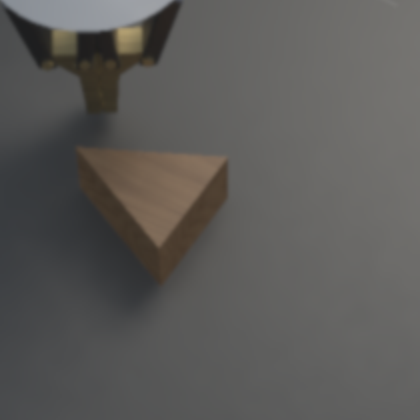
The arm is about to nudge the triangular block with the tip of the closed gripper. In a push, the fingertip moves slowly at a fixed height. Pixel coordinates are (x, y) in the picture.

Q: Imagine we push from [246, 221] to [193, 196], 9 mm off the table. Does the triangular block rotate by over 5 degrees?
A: Yes.
